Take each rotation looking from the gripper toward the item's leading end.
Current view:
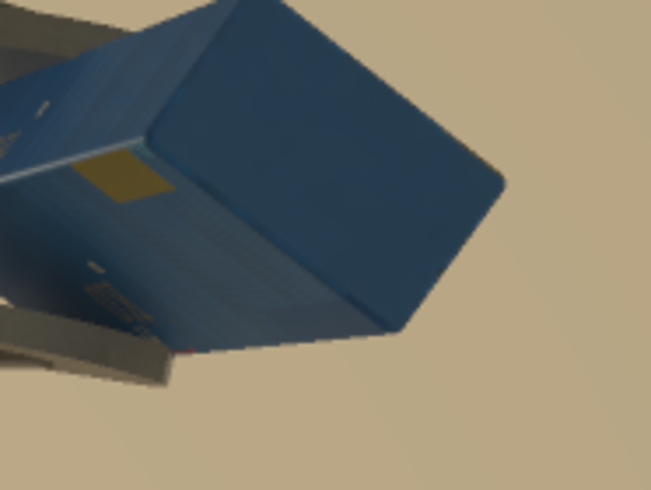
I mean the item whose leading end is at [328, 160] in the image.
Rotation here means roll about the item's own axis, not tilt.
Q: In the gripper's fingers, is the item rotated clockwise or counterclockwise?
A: Counterclockwise
